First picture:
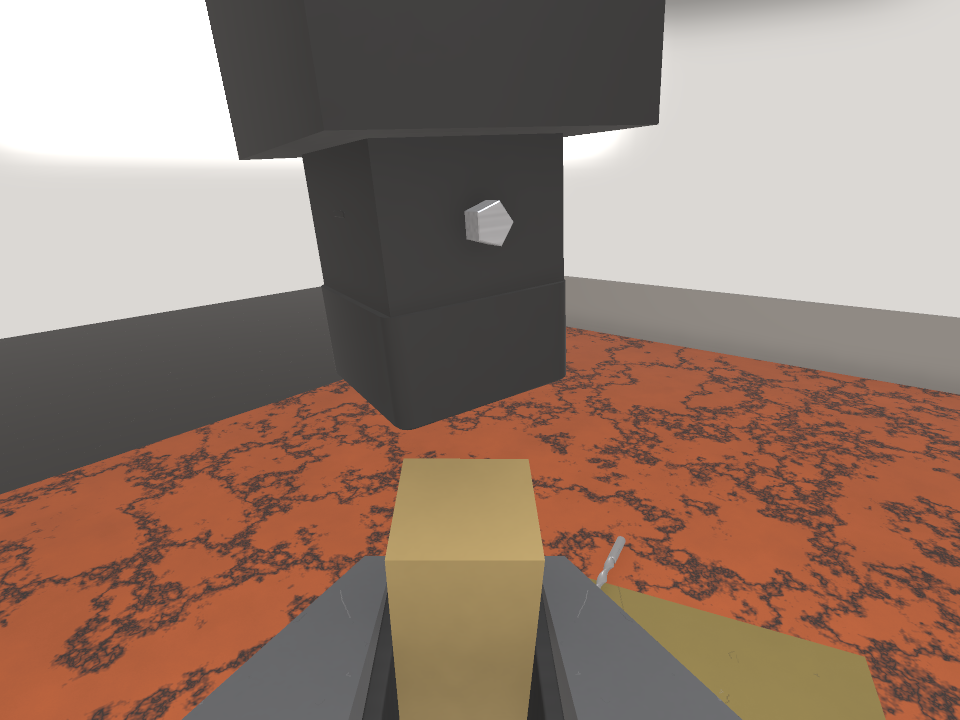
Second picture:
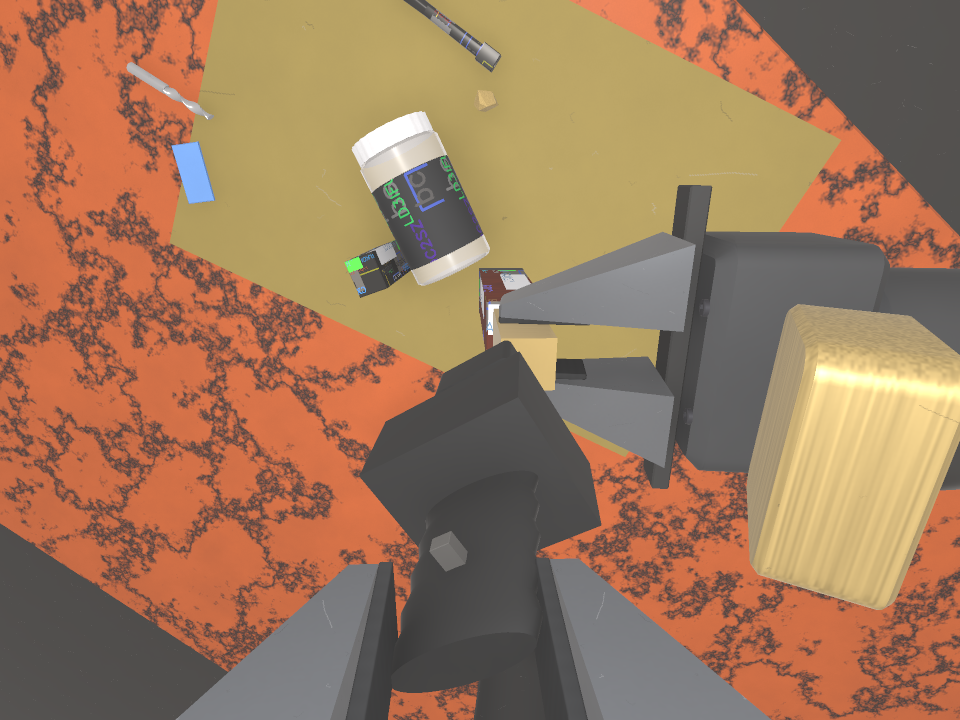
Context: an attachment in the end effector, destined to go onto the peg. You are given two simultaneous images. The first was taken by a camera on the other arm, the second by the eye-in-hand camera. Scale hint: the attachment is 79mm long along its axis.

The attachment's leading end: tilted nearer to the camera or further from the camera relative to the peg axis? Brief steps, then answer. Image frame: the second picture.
Leading end at (494, 388)
50 mm back along its center line: (478, 513)
If it were straight, that would be at (512, 495)
The difference has a component of 11.1 px further from the camera
At about 4.66 px/mm, that's 11.1 / 4.66 = 2.4 mm
Its tail end leans asin(2.4 / 50) = 3° that way, so its leading end points nearer to the camera
So: nearer
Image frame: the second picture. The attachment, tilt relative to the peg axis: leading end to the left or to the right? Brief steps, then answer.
Leading end at (494, 388)
50 mm back along its center line: (478, 513)
If it were straight, that would be at (512, 495)
The difference has a component of 37.8 px to the left
At about 5.46 px/mm, that's 37.8 / 5.46 = 6.9 mm
Its tail end leans asin(6.9 / 50) = 8° that way, so its leading end points to the right
So: right
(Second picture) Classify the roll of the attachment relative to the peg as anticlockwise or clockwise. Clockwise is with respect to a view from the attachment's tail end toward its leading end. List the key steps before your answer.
Across its leading end, its midline runs from (461, 405) to (529, 370)
Matched to the peg, that would run from (454, 387) to (534, 390)
So it's rolled about 32° anticlockwise
So: anticlockwise
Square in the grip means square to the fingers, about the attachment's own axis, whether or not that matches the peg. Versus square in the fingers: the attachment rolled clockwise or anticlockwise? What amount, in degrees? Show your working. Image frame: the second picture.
Across its leading end, its midline runs from (461, 405) to (529, 370)
Square in the fingers, that would run from (454, 386) to (534, 390)
So it's rolled about 32° anticlockwise
So: 32 degrees anticlockwise
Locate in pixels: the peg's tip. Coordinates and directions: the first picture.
(465, 503)
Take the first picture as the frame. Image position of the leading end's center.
(445, 374)
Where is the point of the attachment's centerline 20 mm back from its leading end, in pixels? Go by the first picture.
(430, 207)
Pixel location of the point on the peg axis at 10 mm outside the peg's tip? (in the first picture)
(466, 432)
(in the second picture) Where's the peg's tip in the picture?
(528, 365)
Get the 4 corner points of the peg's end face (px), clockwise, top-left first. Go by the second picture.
(501, 338), (557, 338), (554, 390), (500, 391)
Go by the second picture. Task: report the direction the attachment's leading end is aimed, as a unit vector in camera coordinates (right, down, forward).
[0.08, -0.41, 0.91]
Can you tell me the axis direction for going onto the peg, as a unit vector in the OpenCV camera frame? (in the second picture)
[-0.04, -0.33, 0.94]
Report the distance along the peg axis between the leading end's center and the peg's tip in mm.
11.2 mm
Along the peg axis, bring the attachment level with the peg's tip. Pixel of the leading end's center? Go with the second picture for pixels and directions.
(491, 373)
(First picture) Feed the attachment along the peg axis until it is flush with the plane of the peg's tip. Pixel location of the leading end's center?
(446, 446)
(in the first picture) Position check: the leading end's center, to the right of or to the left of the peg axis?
left
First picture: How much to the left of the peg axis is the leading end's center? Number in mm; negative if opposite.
2.4
